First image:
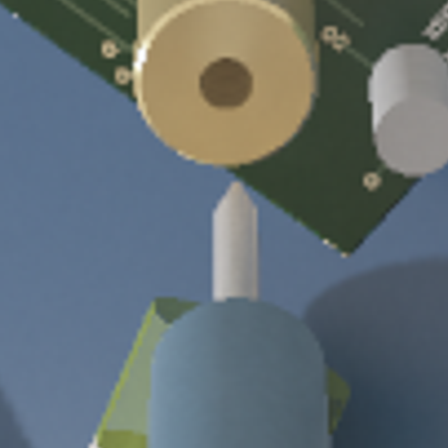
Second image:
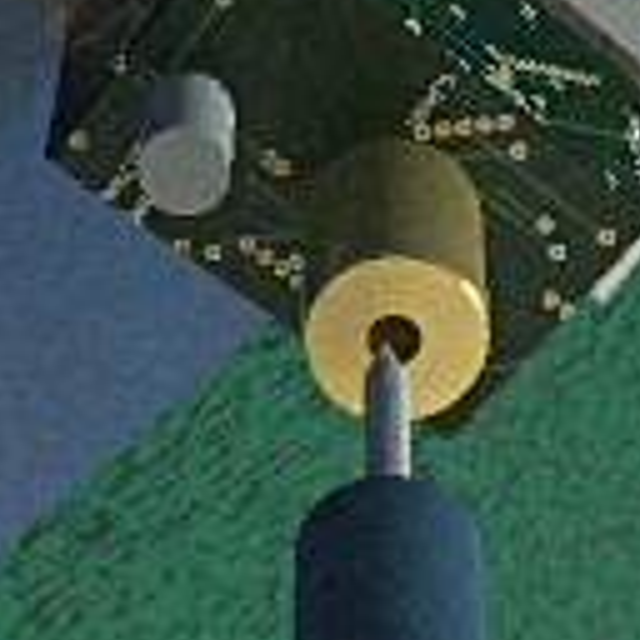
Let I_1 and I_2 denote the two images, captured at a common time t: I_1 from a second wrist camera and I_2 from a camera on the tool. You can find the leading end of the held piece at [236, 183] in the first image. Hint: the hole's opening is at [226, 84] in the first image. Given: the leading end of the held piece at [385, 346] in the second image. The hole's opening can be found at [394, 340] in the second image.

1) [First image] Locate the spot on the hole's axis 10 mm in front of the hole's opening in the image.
[226, 153]

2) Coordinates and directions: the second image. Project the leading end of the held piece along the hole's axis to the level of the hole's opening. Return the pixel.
[384, 290]

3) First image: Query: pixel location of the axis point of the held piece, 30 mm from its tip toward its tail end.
[238, 428]

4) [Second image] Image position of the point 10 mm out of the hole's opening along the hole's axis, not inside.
[395, 418]

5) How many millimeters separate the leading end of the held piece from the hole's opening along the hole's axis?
7 mm

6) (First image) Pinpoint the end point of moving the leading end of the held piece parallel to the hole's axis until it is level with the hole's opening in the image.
[235, 133]

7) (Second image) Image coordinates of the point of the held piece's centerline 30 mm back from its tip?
[388, 613]

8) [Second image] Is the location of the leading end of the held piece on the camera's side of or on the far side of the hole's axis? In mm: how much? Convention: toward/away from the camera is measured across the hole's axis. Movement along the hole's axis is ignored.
Camera's side, 4 mm
